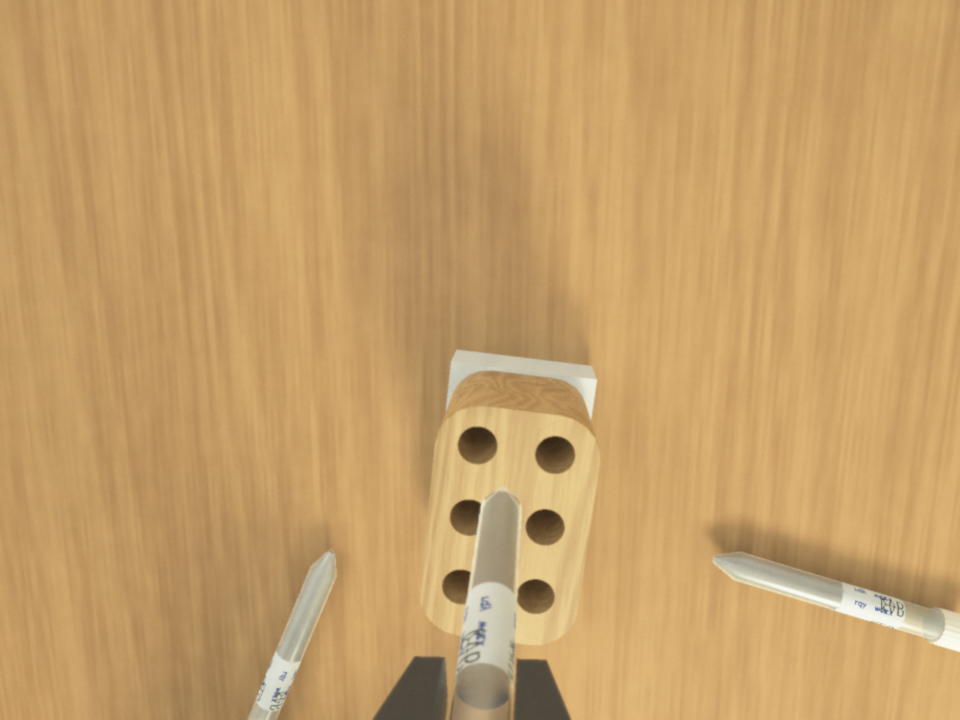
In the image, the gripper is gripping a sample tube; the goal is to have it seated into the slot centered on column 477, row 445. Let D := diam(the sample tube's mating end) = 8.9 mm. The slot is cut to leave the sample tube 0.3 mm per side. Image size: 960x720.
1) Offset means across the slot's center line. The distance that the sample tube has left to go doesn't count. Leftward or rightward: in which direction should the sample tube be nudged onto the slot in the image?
Leftward

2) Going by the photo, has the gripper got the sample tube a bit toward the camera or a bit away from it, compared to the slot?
A bit away from the camera, 6.4 mm.

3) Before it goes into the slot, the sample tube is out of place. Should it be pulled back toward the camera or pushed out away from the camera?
Pulled back

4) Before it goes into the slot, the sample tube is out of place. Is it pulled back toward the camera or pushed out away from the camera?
Pushed out

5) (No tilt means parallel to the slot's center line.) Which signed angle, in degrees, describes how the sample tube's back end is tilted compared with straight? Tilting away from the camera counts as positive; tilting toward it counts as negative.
+8°

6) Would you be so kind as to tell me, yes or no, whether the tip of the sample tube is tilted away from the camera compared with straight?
No
